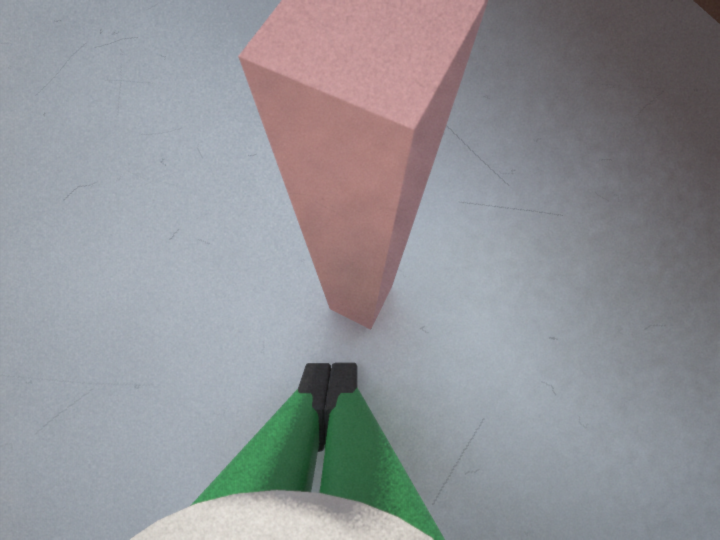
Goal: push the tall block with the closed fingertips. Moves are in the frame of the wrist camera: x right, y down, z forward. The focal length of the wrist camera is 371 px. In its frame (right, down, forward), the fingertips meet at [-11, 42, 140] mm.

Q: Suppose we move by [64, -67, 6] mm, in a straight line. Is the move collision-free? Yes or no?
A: No
